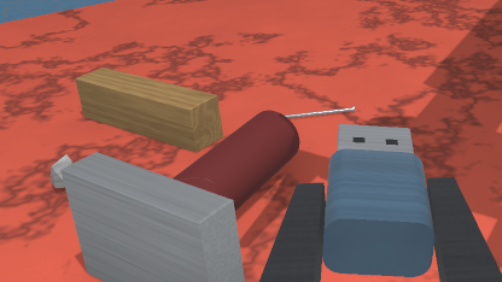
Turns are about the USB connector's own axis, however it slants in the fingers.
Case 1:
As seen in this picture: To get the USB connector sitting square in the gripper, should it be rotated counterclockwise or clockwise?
Counterclockwise
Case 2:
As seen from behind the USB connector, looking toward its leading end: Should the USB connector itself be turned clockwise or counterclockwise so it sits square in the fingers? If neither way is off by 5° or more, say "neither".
Counterclockwise
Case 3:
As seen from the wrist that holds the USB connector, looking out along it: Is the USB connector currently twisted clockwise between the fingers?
Yes
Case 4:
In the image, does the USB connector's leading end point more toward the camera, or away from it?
Away
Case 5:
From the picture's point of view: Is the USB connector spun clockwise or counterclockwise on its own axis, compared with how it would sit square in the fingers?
Clockwise
